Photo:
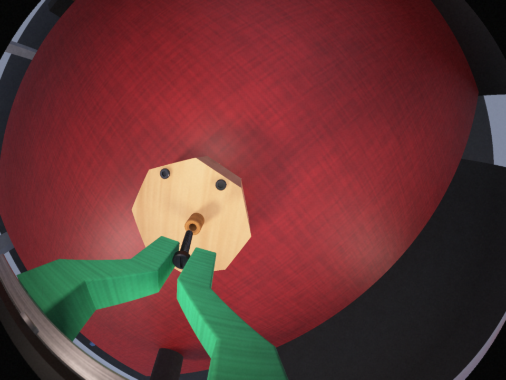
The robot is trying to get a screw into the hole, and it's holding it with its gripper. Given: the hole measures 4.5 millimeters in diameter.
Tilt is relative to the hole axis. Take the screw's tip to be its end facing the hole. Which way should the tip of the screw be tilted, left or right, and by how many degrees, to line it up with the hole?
Right, 6.8 degrees
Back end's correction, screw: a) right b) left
b
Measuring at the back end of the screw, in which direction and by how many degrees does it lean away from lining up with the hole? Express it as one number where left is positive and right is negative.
-6.8°
